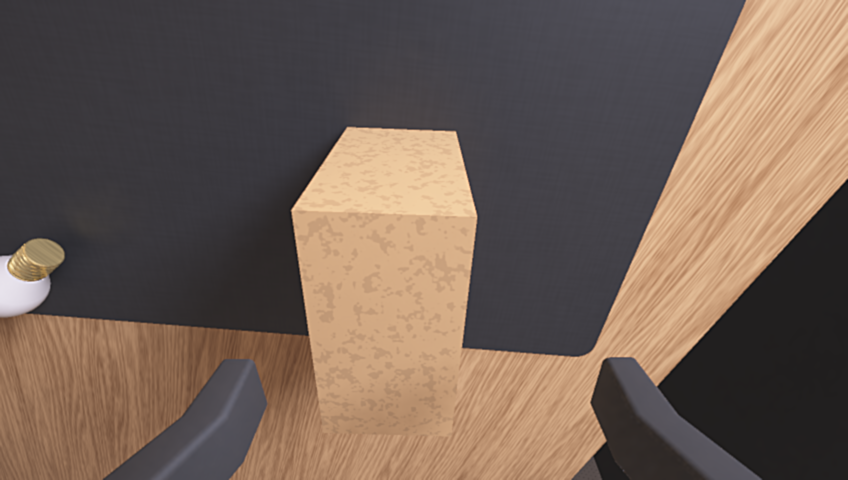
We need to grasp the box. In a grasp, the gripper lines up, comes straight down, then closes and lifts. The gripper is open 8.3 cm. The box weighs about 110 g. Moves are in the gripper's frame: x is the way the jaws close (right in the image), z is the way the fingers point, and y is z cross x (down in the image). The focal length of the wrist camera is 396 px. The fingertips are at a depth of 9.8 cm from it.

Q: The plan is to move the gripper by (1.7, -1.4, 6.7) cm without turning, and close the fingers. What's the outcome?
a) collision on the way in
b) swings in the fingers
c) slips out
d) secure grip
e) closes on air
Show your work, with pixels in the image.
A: Open fingertips: (363, 214) and (583, 212)
Their height above the table: 5.1 cm
Way in: a finger hits the box at (343, 250).
Answer: a

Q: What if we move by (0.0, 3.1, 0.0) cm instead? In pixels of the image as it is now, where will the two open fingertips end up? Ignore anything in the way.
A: (284, 457) and (573, 456)

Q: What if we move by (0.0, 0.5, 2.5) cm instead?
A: (294, 329) and (562, 327)
